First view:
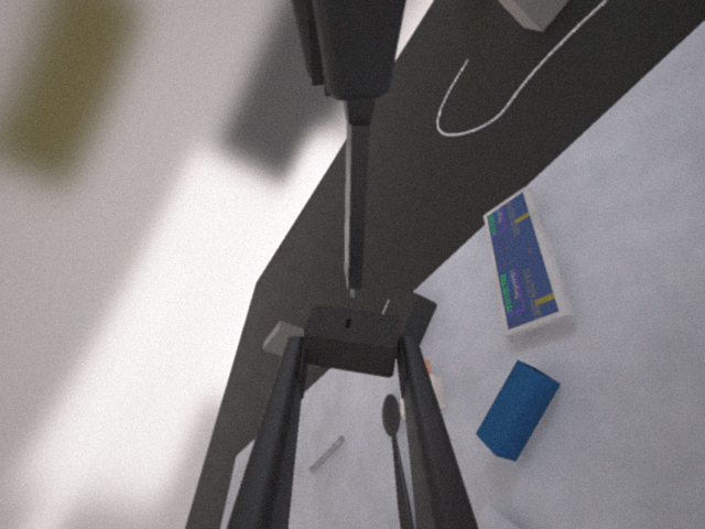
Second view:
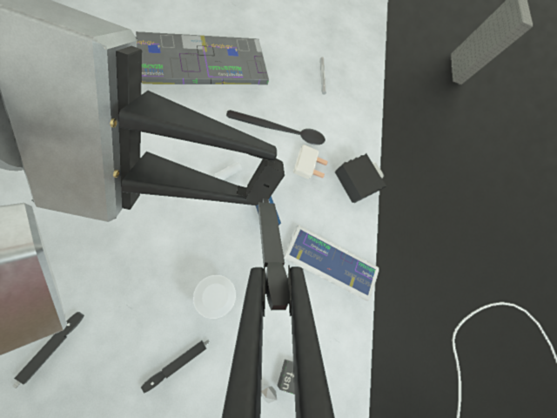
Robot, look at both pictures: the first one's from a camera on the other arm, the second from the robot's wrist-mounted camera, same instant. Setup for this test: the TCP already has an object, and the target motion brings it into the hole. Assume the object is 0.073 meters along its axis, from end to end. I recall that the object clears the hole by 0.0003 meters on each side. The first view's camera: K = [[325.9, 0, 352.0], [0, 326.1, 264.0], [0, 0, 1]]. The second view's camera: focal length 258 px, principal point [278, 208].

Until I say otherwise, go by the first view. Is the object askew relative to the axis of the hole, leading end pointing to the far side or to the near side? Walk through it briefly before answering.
Leading end at [352, 294]
50 mm back along its center line: [357, 125]
If it were straight, that would be at [353, 129]
The difference has a component of 4.5 px to the far side
At about 1.15 px/mm, that's 4.5 / 1.15 = 3.9 mm
Its back end leans asin(3.9 / 50) = 4° that way, so its leading end points to the near side
So: Near side
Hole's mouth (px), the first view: [348, 323]
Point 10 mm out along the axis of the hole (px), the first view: [348, 302]
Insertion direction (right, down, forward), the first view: [-0.01, 0.80, 0.60]
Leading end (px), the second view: [265, 199]
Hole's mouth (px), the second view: [266, 185]
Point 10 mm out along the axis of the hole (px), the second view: [266, 194]
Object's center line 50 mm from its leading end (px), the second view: [274, 263]
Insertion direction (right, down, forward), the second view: [-0.05, -0.64, 0.77]
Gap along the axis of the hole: 13.7 mm
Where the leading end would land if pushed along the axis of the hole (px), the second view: [265, 187]
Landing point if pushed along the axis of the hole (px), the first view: [352, 323]
